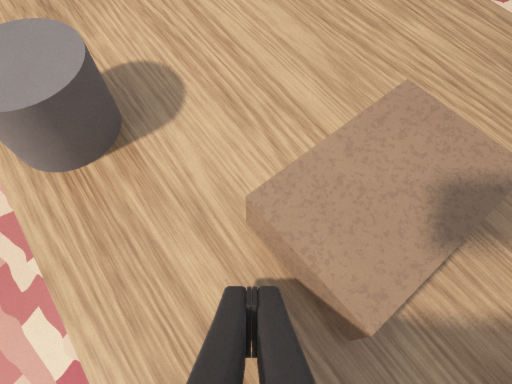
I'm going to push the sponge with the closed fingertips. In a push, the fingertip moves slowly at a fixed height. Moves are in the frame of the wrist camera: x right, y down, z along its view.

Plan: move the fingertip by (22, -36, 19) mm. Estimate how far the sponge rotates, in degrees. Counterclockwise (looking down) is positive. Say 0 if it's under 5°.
-15
